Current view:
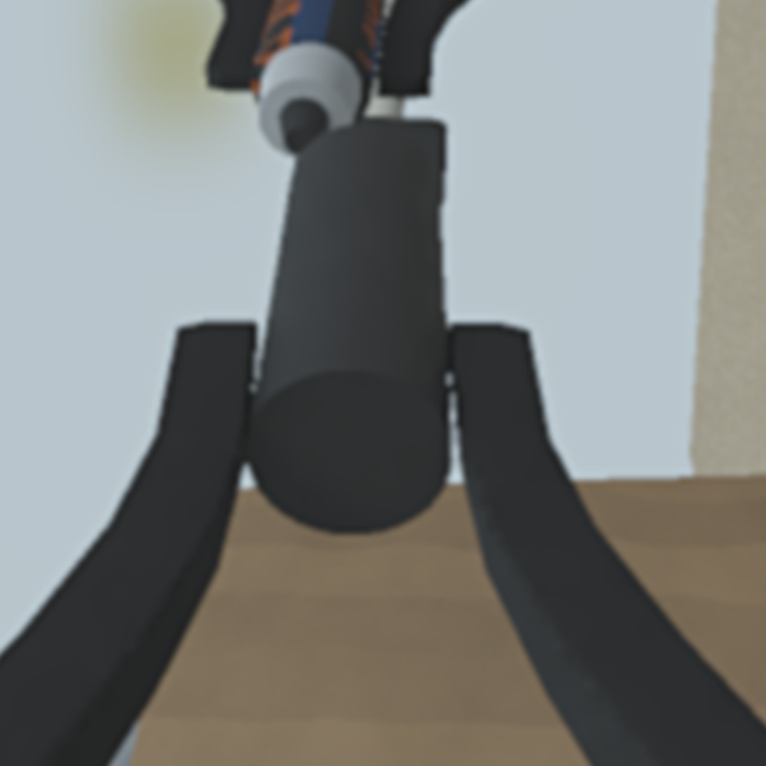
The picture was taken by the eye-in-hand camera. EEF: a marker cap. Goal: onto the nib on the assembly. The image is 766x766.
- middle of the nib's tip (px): (299, 142)
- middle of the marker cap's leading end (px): (364, 191)
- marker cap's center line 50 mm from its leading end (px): (349, 447)
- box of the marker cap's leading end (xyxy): [289, 122, 440, 256]
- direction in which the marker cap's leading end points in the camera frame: [0.03, -0.47, 0.88]
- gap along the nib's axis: 7.1 mm
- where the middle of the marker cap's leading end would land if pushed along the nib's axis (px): (369, 161)
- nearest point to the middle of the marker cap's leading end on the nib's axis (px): (292, 170)

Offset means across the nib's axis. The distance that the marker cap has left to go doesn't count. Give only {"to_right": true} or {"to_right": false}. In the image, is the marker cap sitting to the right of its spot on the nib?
{"to_right": true}

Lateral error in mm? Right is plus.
9.2 mm

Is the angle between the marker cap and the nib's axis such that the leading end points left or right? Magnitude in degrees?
left, 2 degrees

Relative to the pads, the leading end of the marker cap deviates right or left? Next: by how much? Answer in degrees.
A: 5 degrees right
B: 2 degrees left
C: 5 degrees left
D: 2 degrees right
D

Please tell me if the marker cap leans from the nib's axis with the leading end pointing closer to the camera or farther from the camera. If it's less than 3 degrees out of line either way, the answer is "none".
farther

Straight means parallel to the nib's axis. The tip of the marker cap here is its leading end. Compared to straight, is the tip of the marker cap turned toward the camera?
No

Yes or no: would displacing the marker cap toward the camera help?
Yes

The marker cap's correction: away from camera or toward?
Toward the camera.
